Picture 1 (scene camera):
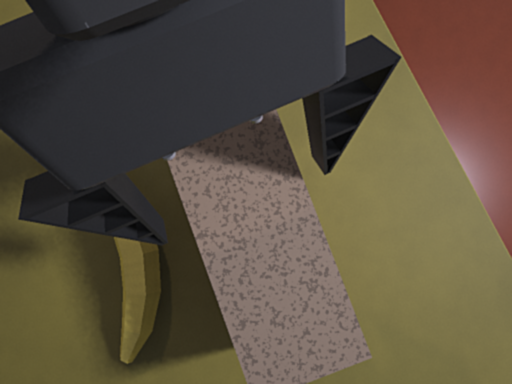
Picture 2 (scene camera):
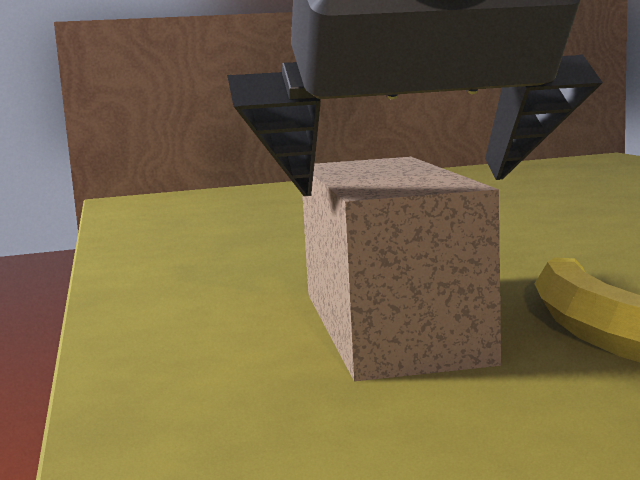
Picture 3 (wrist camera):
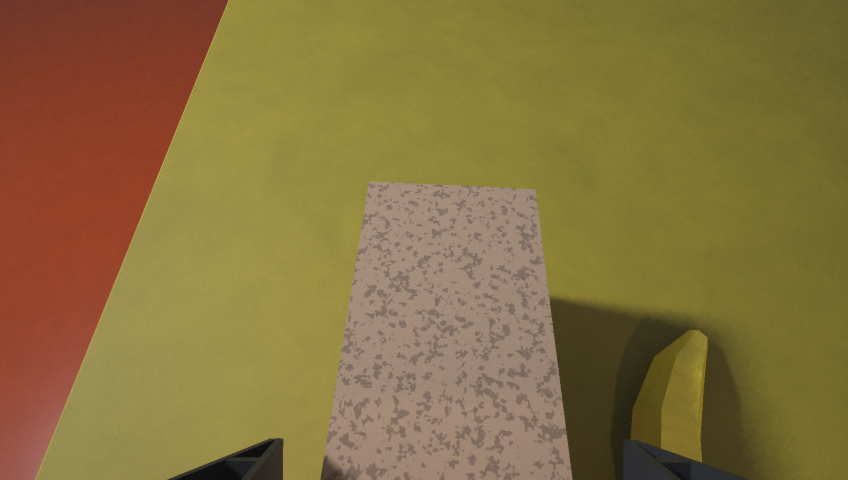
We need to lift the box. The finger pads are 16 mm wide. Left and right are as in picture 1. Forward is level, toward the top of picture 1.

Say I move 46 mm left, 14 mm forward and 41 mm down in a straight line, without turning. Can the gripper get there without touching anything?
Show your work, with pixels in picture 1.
Path of the gripper's tip: [242, 197] to [176, 179]
Height above the table: 81 mm to 40 mm
After 15 mm, a finger hits the box at [285, 134].
Answer: No.
